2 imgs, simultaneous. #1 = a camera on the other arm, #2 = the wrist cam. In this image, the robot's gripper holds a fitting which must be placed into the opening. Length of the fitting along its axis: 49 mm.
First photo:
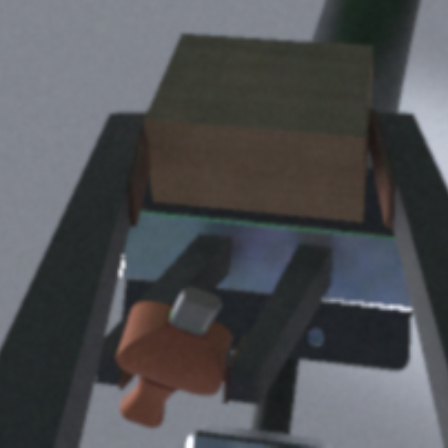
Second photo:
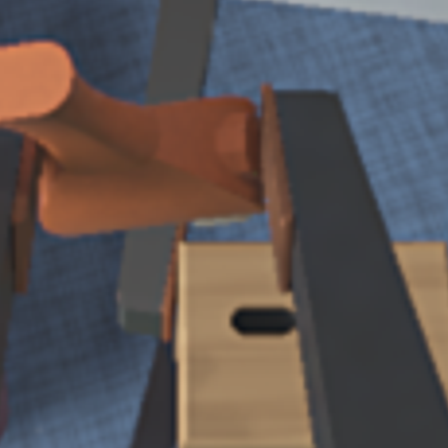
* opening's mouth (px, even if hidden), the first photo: (226, 167)
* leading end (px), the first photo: (201, 298)
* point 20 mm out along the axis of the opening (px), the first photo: (232, 259)
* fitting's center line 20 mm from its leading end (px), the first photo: (174, 349)
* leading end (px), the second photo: (223, 210)
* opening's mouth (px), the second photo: (263, 321)
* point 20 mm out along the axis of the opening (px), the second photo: (274, 256)
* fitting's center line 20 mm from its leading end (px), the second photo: (151, 166)
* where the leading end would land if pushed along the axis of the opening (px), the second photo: (214, 306)
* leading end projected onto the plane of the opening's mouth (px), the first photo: (190, 171)
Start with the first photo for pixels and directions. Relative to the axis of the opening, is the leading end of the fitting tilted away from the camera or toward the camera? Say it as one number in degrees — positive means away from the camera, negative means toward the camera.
-15
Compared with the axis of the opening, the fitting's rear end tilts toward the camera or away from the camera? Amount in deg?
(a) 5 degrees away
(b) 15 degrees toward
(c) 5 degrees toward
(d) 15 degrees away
d
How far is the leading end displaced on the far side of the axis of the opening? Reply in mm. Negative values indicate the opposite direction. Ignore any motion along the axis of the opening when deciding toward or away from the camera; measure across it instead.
-0.1
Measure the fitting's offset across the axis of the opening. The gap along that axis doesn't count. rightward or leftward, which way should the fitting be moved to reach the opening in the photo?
rightward
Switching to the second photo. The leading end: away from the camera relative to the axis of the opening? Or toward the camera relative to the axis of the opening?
away
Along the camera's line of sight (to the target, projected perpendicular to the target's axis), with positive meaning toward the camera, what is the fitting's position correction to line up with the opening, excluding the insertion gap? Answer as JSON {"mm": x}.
{"mm": 0.7}
